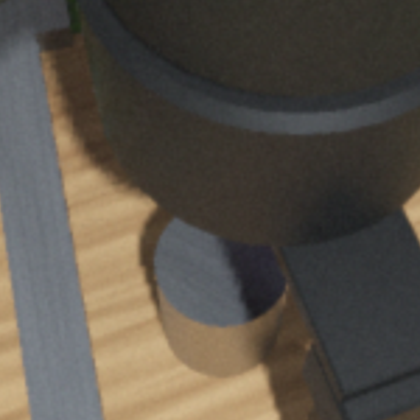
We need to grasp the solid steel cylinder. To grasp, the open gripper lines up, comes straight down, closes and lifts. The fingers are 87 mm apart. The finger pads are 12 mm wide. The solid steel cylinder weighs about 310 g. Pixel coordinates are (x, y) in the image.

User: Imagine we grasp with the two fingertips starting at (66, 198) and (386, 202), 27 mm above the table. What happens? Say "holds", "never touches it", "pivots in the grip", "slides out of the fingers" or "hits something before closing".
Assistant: never touches it
